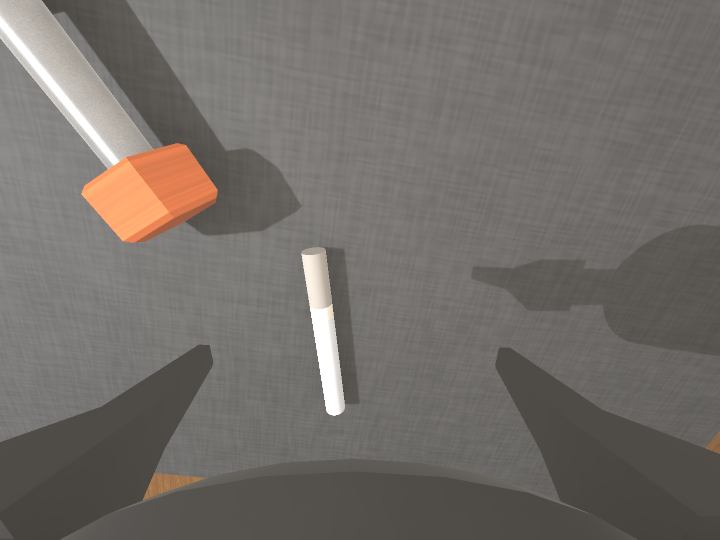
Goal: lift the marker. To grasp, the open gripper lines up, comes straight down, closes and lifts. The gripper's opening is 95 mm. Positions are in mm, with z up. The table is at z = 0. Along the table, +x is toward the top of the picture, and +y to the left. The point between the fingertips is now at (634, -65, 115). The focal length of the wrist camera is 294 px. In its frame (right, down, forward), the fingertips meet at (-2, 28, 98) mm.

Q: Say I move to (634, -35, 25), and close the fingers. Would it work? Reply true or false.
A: false

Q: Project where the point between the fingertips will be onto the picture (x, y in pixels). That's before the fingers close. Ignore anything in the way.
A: (307, 261)

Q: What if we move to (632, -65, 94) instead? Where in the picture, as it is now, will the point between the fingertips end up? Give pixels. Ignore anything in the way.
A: (355, 326)

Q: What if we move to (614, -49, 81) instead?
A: (321, 342)
